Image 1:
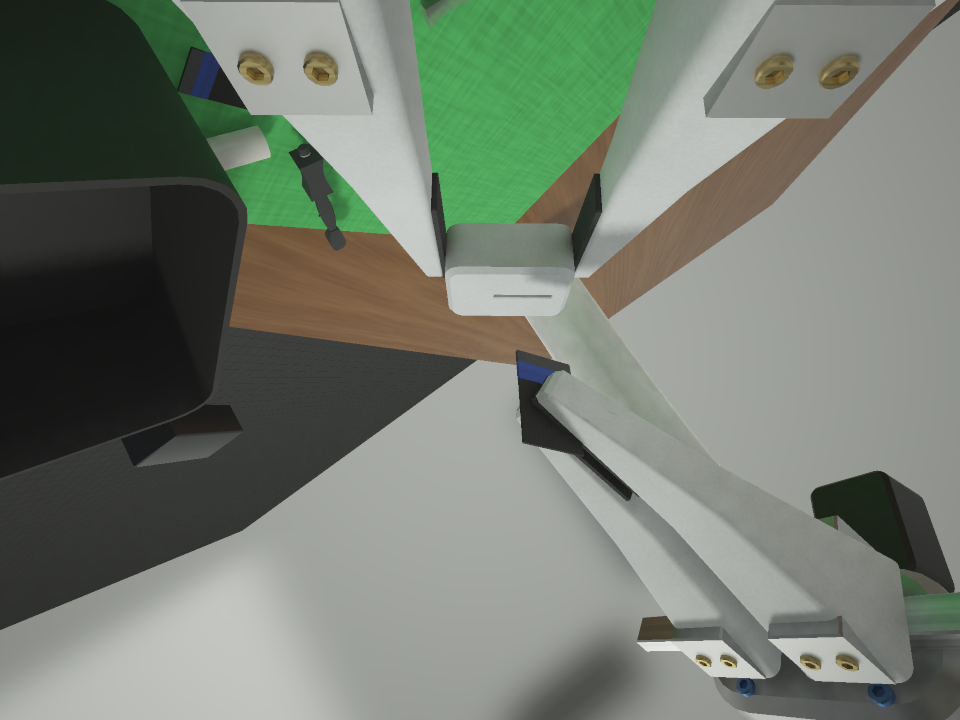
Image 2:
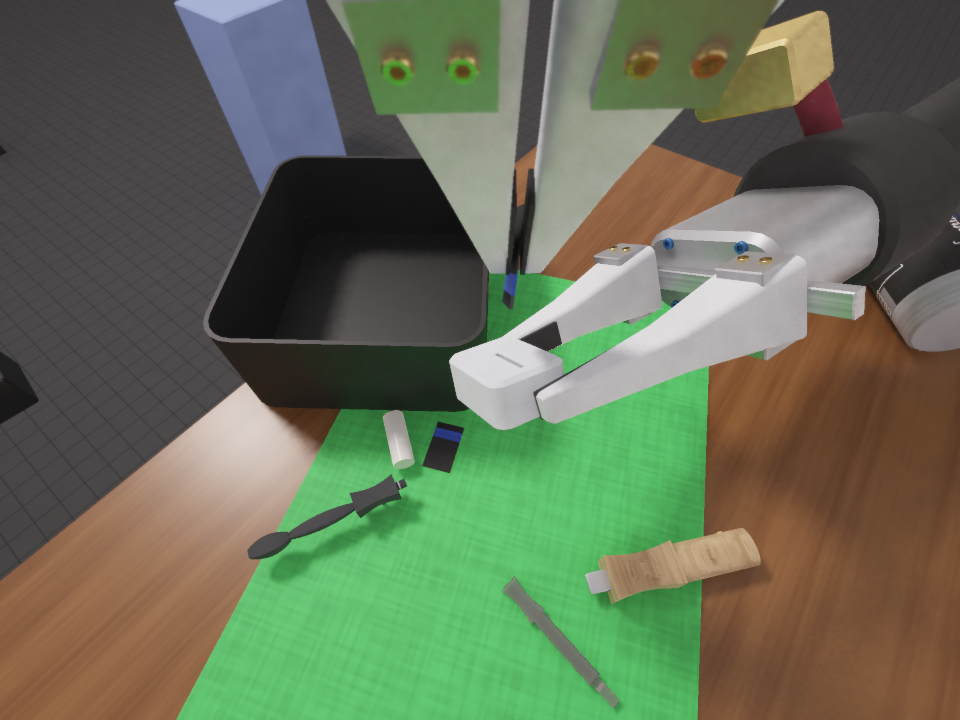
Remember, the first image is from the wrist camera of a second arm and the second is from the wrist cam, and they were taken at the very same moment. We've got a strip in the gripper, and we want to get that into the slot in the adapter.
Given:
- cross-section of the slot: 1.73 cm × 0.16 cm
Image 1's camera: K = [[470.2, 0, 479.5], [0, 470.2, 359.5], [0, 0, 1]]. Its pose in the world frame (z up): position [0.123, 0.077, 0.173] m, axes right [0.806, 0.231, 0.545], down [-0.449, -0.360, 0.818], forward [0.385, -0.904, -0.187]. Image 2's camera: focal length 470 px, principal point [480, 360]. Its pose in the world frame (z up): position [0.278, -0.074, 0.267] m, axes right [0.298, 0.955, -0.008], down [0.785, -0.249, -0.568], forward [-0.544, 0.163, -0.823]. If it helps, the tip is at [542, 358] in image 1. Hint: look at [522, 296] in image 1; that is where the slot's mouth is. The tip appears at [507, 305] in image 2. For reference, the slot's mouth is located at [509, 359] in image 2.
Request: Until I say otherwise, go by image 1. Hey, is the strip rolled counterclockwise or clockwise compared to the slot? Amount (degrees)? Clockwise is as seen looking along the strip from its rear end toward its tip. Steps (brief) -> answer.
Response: Across its tip, its midline runs from [516, 350] to [568, 365]
Matched to the slot, that would run from [513, 358] to [572, 358]
So it's rolled about 23° clockwise
Final answer: clockwise, 23°
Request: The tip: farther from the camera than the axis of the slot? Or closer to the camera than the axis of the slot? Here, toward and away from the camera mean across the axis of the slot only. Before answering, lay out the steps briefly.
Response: Image 1: tip at [542, 358], slot at [522, 296]
Image 2: tip at [507, 305], slot at [509, 359]
Let g be the gap along the axis, d the offset away from image 1's camera, and s the offset to the right in image 1
s ≈ 5.2 mm
In image 1 it looks 17.5 mm out along the axis: 0.87 g + 0.49 d - 0.01 s = 17.5
In image 2 it looks 2.2 mm across the axis (right is positive): -0.83 d + 0.56 s = 2.2
Solving: g = 19.7 mm, d = 0.9 mm
Final answer: farther
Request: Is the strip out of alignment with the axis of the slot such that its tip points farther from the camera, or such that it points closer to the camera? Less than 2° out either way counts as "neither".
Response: farther
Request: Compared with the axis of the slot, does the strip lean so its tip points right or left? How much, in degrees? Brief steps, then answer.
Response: Tip at [542, 358]
20 mm back along its center line: [549, 417]
If it were straight, that would be at [545, 427]
The difference has a component of 3.8 px right
At about 3.86 px/mm, that's 3.8 / 3.86 = 1.0 mm
Its rear end leans asin(1.0 / 20) = 3° that way, so its tip points left
Final answer: left, 3°
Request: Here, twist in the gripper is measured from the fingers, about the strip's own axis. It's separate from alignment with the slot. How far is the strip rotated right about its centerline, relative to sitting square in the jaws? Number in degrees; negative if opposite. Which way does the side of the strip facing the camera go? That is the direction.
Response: -6
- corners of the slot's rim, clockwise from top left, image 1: [493, 295], [552, 295], [551, 298], [493, 297]
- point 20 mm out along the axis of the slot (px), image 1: [524, 358]
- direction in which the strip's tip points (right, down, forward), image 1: [0.00, -0.75, 0.66]
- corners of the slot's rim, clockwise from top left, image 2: [494, 354], [498, 352], [525, 365], [520, 367]
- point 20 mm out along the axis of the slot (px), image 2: [499, 301]
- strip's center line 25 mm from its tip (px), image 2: [519, 221]
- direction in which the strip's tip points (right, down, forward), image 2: [-0.13, 0.96, 0.24]
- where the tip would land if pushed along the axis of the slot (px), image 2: [516, 364]
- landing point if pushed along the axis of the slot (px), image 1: [540, 297]
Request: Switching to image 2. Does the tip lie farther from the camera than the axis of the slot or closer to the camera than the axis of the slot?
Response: closer
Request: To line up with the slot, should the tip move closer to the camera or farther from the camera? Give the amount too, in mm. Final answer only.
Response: farther, 4.8 mm
